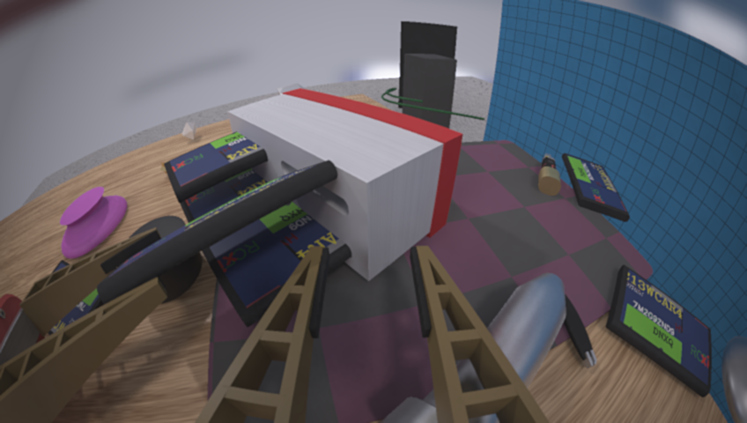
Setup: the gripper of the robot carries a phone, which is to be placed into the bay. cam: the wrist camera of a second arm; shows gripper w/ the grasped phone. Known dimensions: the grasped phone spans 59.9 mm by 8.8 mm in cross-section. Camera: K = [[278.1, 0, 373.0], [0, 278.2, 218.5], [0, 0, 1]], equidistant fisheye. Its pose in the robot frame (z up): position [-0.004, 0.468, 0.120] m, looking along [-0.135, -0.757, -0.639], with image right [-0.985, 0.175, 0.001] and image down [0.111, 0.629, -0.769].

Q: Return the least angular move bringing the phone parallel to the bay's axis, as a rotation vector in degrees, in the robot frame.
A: [0, 0, 0]
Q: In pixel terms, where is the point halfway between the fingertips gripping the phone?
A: (159,253)
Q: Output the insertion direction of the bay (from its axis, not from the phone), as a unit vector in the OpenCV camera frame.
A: [0.70, -0.45, 0.55]
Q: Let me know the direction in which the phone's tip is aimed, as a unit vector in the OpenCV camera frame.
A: [0.70, -0.45, 0.55]
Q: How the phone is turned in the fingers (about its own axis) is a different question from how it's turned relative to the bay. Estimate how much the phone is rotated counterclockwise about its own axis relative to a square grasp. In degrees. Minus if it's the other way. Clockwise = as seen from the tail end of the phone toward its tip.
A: 12.9
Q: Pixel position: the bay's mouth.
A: (309,184)
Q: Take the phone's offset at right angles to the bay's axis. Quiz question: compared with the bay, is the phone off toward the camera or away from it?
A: Toward it
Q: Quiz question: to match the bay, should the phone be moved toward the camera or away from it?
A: Away from it
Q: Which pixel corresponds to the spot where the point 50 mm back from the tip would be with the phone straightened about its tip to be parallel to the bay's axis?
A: (216,222)
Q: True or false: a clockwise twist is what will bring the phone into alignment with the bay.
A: True
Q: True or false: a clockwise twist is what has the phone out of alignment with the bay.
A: False
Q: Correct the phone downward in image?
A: Yes
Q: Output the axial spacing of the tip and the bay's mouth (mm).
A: 0.7 mm
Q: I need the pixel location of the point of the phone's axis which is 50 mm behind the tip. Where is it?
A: (216,222)
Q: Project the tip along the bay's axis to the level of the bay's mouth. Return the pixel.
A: (307,175)
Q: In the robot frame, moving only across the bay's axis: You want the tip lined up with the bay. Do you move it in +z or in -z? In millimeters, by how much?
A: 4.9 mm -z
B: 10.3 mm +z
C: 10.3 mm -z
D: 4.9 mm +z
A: A
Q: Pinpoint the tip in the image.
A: (306,176)
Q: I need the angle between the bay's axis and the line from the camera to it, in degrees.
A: 64.9 deg
